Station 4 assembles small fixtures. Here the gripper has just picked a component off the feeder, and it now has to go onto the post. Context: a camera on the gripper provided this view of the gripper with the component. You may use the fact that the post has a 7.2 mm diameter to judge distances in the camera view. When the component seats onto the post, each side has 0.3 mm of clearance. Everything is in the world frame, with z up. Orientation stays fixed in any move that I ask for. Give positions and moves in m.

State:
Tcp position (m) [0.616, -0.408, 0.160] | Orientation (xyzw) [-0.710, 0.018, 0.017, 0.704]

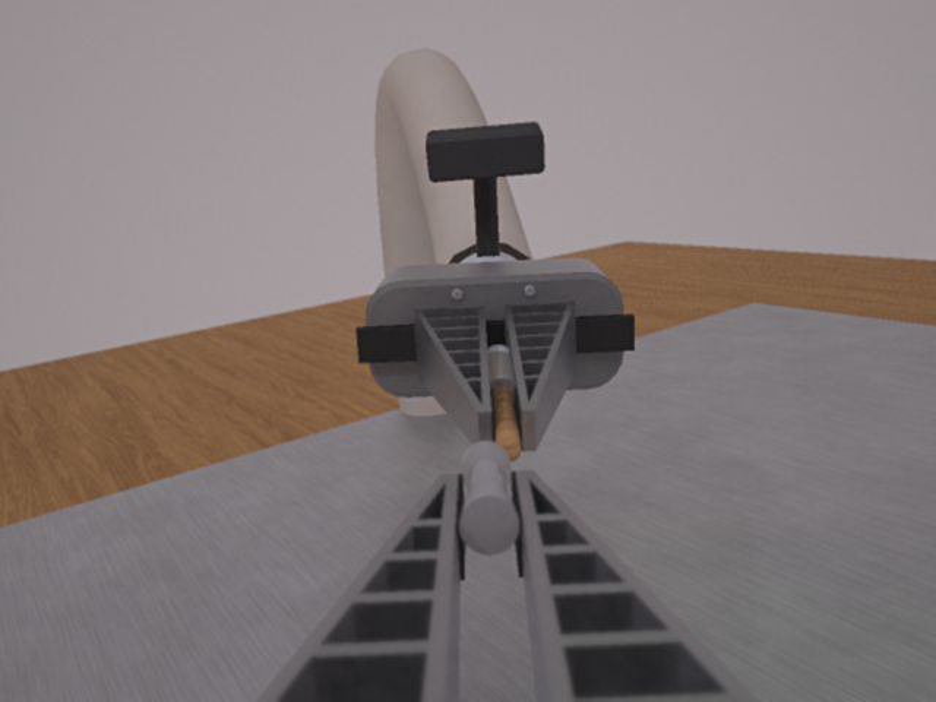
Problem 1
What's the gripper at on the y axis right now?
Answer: -0.408
